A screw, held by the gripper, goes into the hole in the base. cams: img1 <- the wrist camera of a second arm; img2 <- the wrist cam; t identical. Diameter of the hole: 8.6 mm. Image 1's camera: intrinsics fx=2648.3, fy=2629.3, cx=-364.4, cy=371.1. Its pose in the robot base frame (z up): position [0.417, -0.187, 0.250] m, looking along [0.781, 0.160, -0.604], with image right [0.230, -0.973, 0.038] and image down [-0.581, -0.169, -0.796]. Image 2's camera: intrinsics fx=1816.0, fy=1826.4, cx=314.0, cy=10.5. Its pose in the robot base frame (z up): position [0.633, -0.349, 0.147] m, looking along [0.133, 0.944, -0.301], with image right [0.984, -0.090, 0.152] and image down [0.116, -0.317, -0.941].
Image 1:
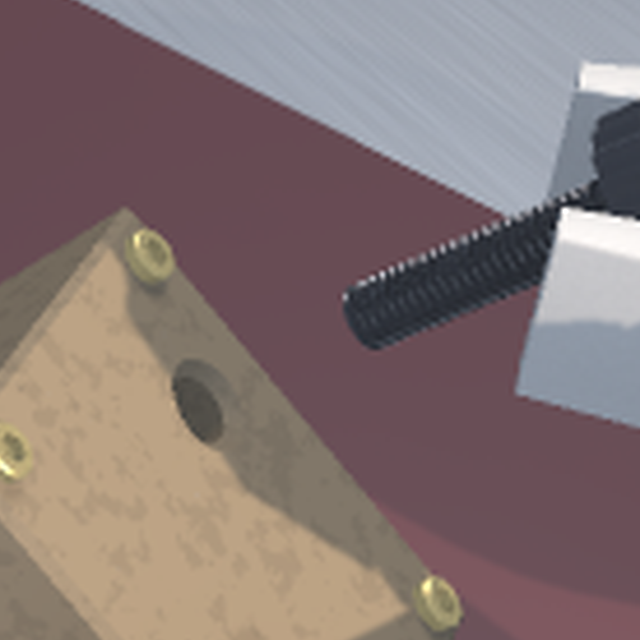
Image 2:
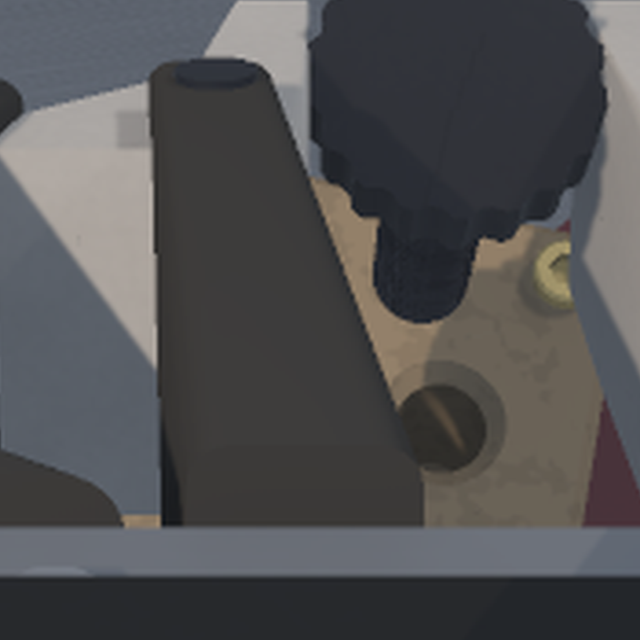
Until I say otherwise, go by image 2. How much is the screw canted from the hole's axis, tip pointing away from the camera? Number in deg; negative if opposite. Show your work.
Tip at (420, 278)
30 mm back along its center line: (447, 130)
If it were straight, that would be at (441, 89)
The difference has a component of 39.0 px towards the camera
At about 12.86 px/mm, that's 39.0 / 12.86 = 3.0 mm
Its rear end leans asin(3.0 / 30) = 6° that way, so its tip points away from the camera
Final answer: 6
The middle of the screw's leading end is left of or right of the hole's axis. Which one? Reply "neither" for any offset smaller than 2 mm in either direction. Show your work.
Tip at (420, 278), hole at (441, 421)
Gap along the axis ≈ 25.7 mm
Pushed straight in, it lands at (407, 396)
Its miss has a component of 37.4 px left
Scale that way ≈ 10.78 px/mm
Offset = 37.4 / 10.78 = 3.5 mm
Final answer: left
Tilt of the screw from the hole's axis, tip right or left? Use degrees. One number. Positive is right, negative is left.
-1
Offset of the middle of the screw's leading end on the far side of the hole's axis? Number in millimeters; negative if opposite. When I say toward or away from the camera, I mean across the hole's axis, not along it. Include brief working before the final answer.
Image 2: tip at (420, 278), hole at (441, 421)
Image 1: tip at (362, 318), hole at (209, 405)
Let g be the gap along the axis, d the offset away from image 2's camera, and s the offset to the right in image 2
s ≈ -3.5 mm
In image 2 it looks 10.8 mm out along the axis: 0.36 g + 0.93 d + 0.03 s = 10.8
In image 1 it looks 19.0 mm out along the axis: 0.83 g - 0.21 d + 0.52 s = 19.0
Solving: g = 25.5 mm, d = 1.8 mm
Final answer: 1.8
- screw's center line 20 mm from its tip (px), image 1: (525, 250)
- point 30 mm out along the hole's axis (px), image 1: (412, 296)
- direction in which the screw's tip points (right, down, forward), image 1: [-0.66, 0.35, 0.66]
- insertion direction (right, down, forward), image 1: [-0.59, 0.41, 0.70]
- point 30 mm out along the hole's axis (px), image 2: (463, 283)
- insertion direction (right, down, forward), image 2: [0.00, 0.55, 0.84]
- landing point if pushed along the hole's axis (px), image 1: (190, 410)
